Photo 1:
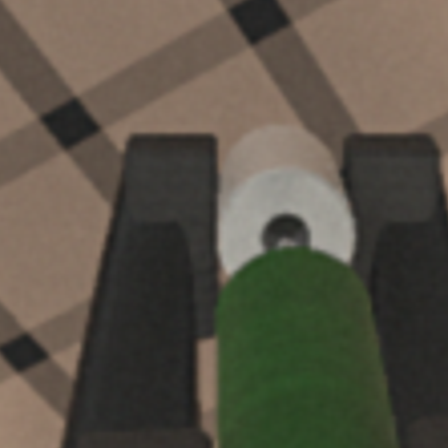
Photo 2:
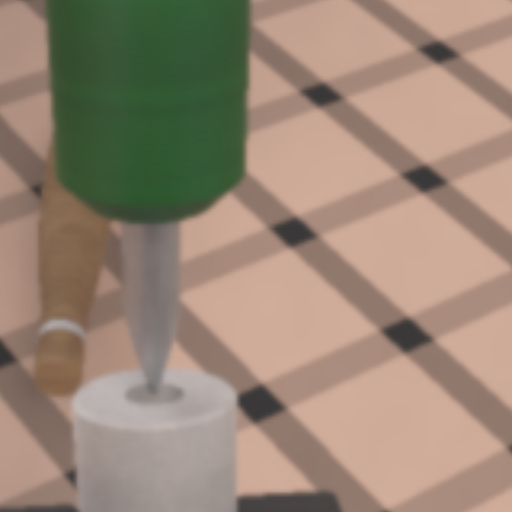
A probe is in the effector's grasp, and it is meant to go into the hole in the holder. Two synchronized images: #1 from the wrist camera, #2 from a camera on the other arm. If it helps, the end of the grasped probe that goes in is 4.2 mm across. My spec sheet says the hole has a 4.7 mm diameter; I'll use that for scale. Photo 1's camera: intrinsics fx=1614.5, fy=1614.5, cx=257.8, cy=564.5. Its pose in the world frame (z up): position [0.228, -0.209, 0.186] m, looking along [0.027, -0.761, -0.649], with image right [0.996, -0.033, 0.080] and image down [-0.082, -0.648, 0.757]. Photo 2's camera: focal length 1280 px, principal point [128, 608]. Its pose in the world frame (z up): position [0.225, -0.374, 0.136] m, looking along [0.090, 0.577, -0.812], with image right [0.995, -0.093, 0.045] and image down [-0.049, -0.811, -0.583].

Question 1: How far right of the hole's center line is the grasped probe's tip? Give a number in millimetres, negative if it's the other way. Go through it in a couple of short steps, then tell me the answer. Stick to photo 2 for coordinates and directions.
Leading end at [153, 392], hole at [154, 394]
Gap along the axis ≈ 0.2 mm
Pushed straight in, it lands at [154, 394]
Its miss has a component of 0.3 px left
Scale that way ≈ 12.93 px/mm
Offset = 0.3 / 12.93 = 0.0 mm
Answer: 0.0

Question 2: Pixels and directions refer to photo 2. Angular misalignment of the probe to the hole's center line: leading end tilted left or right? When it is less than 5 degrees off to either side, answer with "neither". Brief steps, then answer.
Leading end at [153, 392]
20 mm back along its center line: [150, 129]
If it were straight, that would be at [144, 118]
The difference has a component of 5.0 px right
At about 14.6 px/mm, that's 5.0 / 14.6 = 0.3 mm
Its tail end leans asin(0.3 / 20) = 1° that way, so its leading end points left
Answer: neither

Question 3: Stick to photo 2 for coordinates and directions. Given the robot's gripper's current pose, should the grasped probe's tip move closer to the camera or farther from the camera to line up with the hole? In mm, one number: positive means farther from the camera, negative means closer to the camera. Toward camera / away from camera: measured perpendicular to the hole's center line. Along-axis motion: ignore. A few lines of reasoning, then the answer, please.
Photo 2: leading end at [153, 392], hole at [154, 394]
Photo 1: leading end at [285, 240], hole at [285, 238]
Let g be the gap along the axis, d the offset away from photo 2's camera, and s the offset to the right in photo 2
s ≈ 0.0 mm
In photo 2 it looks 0.1 mm out along the axis: 0.94 g + 0.35 d = 0.1
In photo 1 it looks 0.2 mm out along the axis: 0.23 g - 0.96 d + 0.18 s = 0.2
Solving: g = 0.2 mm, d = -0.2 mm
Answer: 0.2

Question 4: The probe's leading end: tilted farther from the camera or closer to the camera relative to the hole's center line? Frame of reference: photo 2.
Farther
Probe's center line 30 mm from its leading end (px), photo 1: [300, 389]
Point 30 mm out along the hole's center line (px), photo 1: [297, 328]
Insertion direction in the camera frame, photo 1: [-0.01, -0.41, 0.91]
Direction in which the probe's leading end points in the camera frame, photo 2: [0.03, 0.78, 0.62]
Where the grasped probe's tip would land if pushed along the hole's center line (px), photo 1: [285, 240]
